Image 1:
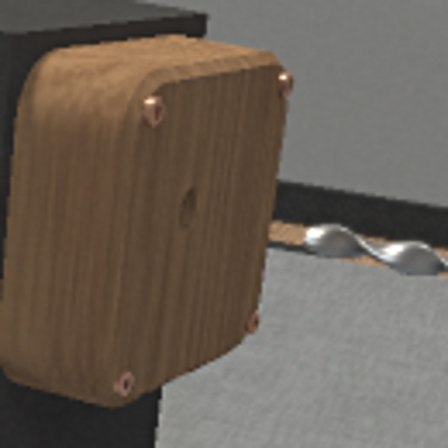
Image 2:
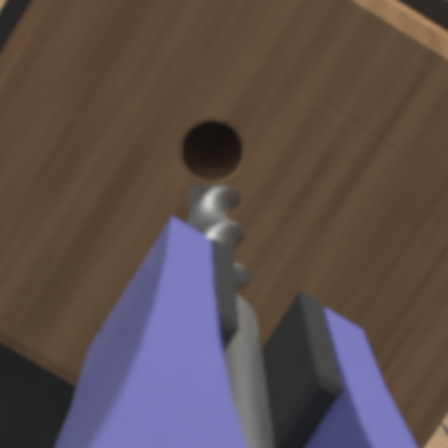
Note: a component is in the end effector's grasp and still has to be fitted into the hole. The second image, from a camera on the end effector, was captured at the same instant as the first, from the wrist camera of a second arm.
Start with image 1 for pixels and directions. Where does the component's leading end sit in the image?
(309, 236)
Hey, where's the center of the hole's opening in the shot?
(189, 210)
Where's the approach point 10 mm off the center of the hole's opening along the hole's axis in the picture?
(247, 222)
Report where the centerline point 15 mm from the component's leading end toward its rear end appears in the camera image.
(401, 256)
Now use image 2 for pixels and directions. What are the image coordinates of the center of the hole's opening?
(212, 151)
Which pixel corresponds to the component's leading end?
(213, 197)
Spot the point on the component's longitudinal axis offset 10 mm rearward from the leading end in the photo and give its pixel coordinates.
(214, 225)
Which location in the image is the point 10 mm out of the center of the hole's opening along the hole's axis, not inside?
(212, 172)
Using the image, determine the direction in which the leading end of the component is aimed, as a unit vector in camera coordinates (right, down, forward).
[0.00, -0.19, 0.98]
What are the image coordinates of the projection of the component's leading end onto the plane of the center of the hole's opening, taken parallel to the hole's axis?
(211, 151)
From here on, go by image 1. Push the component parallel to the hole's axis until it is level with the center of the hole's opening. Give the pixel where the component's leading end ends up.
(189, 210)
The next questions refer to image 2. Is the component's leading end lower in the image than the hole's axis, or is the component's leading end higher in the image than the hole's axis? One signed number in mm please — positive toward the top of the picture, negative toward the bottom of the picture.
0.0
